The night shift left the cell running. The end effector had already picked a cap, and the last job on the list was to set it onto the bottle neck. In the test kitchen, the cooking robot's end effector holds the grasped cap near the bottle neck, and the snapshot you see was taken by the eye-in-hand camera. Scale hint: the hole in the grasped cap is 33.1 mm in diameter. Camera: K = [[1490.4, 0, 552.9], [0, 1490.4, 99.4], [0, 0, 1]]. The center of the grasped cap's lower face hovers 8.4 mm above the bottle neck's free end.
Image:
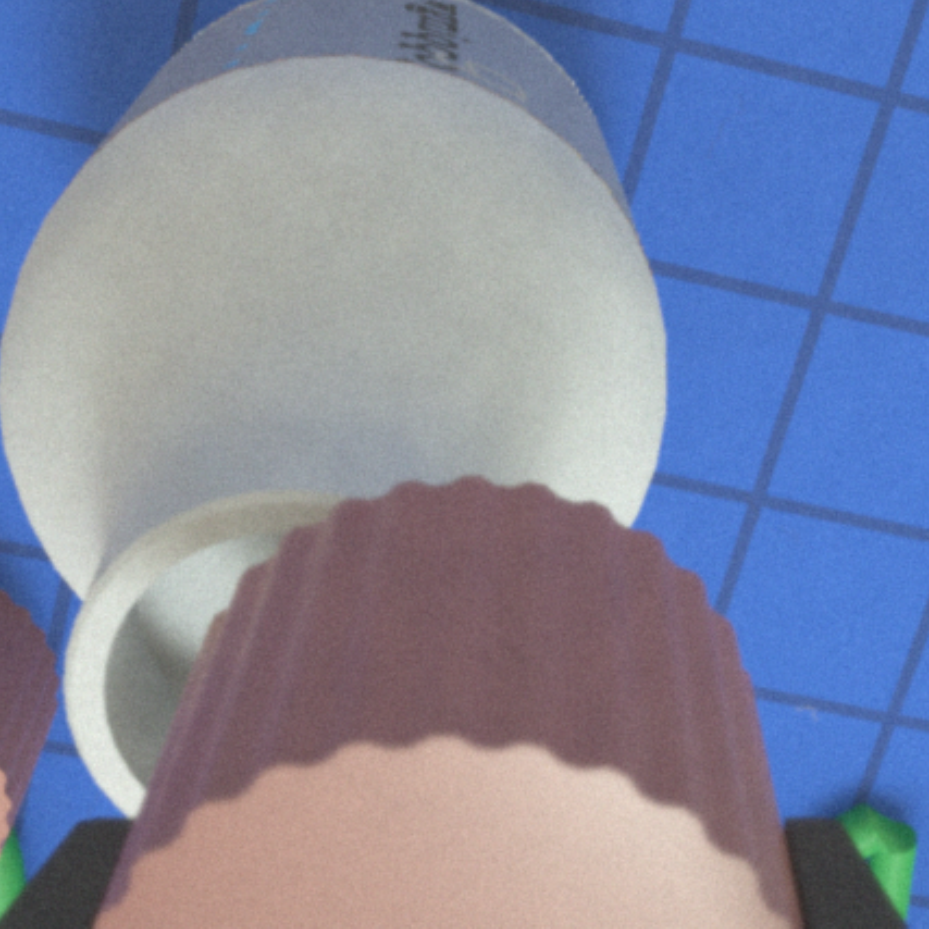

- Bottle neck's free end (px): x=289, y=694
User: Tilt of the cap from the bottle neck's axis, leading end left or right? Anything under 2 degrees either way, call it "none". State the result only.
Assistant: Right
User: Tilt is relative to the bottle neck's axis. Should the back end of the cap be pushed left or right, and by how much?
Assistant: Right, 4°
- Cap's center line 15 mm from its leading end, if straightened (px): x=475, y=908
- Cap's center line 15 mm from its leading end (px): x=458, y=906
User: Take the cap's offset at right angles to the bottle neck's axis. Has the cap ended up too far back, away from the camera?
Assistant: No
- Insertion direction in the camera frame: [-0.06, -0.26, 0.96]
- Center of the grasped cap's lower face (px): x=472, y=732
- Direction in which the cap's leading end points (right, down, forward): [0.00, -0.25, 0.97]
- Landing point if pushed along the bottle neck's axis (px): x=470, y=655
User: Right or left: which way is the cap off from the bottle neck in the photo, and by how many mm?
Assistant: Right, 12.8 mm
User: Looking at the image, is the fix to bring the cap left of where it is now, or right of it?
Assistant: The fix is to bring it left.
